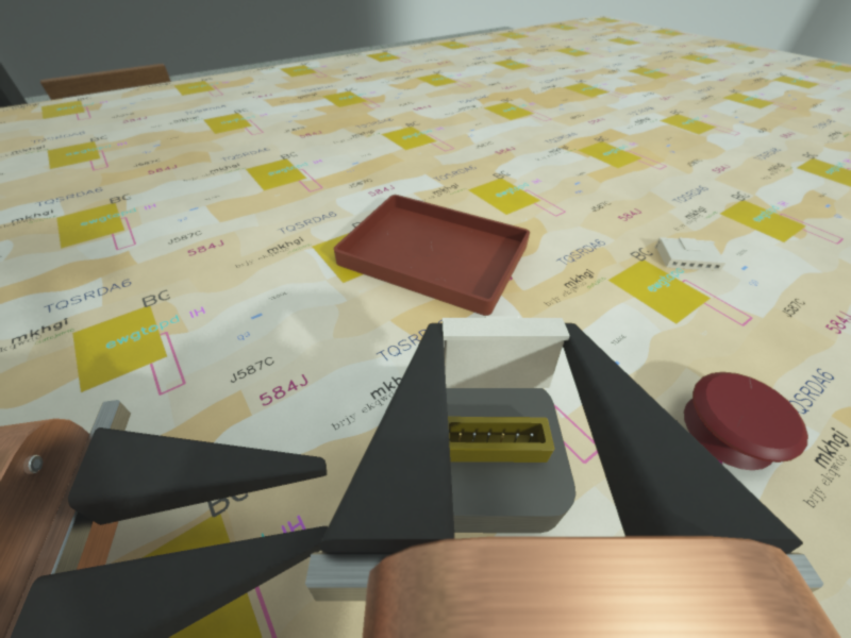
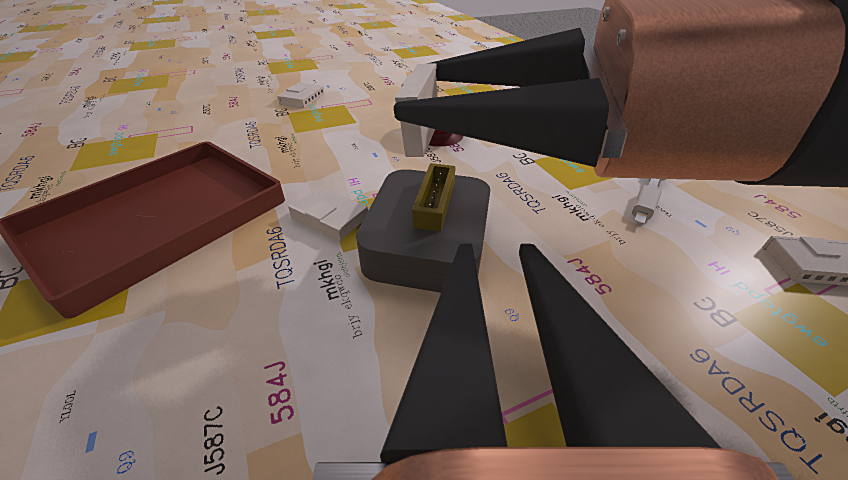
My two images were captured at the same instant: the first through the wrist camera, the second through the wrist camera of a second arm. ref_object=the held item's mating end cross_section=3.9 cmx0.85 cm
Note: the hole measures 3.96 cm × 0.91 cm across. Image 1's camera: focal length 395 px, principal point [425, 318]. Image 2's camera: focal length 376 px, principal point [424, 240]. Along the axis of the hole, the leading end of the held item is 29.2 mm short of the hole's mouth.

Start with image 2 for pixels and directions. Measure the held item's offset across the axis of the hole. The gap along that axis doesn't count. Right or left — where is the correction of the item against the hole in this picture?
Right

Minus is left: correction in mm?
6.6 mm

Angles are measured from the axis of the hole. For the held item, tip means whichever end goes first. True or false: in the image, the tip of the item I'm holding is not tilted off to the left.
True

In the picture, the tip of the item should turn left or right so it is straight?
left

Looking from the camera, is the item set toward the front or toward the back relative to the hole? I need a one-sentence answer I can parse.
It is set toward the front.

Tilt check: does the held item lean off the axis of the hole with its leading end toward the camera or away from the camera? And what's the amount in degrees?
0 degrees
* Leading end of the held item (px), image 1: [495, 379]
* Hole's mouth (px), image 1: [496, 432]
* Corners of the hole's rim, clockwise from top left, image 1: [448, 422], [541, 423], [546, 443], [449, 442]
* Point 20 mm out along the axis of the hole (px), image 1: [504, 407]
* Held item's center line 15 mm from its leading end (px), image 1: [500, 351]
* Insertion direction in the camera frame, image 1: [-0.01, 0.69, 0.72]
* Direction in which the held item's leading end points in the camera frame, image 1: [0.00, 0.77, 0.64]
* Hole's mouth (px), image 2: [435, 185]
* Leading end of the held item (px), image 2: [423, 136]
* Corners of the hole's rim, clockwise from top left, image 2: [434, 165], [449, 167], [437, 208], [419, 206]
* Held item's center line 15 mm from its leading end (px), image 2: [420, 105]
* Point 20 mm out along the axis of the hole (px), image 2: [436, 151]
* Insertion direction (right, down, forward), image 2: [-0.01, 0.75, 0.67]
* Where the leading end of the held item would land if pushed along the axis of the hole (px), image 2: [422, 188]
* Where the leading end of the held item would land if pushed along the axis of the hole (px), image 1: [485, 419]
